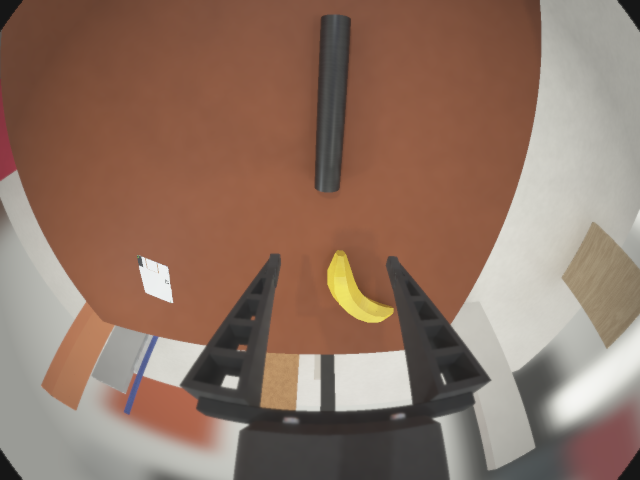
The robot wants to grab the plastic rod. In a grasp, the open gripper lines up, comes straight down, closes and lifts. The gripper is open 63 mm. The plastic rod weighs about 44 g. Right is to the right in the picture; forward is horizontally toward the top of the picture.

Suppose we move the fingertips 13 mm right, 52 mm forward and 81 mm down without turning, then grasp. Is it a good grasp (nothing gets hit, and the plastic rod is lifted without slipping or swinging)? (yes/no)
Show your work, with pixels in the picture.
Open fingertips: (307, 138) and (387, 143)
Their height above the table: 8 mm
Way in: clear.
The fingers overlap it by 13 mm from their tips.
Width at the pads: 21 mm
Once gripped, the pads press on it about 5° from head-on.
Weight: about 44 g
Center of mass: (331, 104), 28 mm horizontally from the middle of where it's gripped
The pads can hold that.
Answer: yes
